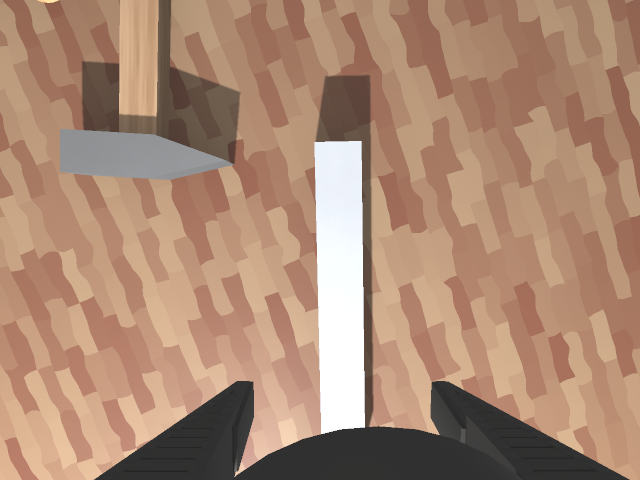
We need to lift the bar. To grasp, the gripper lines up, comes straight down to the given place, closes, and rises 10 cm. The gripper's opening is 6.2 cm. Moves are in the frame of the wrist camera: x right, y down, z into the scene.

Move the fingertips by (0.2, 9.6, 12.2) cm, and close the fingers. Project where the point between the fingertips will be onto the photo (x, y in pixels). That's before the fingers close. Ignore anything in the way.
(334, 464)

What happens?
It's held firmly, and lifts cleanly.

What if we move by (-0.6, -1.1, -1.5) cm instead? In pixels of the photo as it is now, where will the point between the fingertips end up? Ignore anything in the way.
(327, 382)

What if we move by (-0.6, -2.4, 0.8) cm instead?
(326, 326)

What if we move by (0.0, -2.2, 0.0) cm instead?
(342, 336)
